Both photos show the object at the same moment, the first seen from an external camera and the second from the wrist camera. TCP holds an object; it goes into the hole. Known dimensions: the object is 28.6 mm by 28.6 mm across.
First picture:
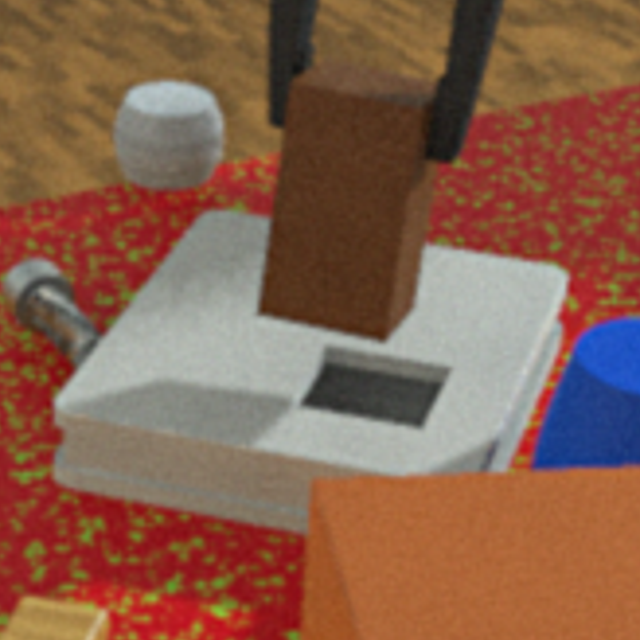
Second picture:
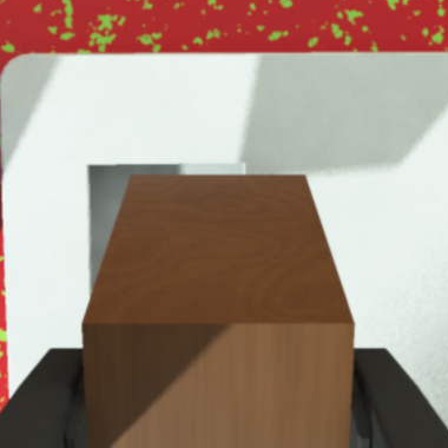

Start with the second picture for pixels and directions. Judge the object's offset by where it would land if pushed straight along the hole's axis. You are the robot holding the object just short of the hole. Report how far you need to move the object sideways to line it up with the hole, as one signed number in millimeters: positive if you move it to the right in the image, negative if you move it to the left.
-8.9 mm
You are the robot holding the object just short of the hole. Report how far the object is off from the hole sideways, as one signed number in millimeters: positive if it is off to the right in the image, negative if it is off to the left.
+8.9 mm
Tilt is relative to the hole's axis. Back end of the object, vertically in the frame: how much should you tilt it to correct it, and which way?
10.5°, up
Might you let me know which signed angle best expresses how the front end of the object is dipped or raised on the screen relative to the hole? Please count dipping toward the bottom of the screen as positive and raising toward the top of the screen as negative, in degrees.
-10.5°
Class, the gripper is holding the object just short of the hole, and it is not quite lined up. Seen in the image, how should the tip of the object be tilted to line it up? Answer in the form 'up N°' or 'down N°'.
down 10.5°
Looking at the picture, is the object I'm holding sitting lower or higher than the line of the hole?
higher
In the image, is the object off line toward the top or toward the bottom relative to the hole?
Toward the top
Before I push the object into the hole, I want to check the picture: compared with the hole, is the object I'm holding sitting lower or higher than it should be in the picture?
higher
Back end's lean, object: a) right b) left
b
